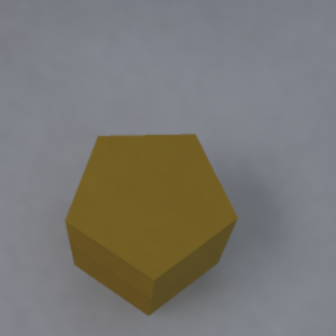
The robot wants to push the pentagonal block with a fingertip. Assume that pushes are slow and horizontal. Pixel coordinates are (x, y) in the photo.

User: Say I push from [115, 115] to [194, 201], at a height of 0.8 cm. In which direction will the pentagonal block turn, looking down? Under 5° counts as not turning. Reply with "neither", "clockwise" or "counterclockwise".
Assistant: clockwise
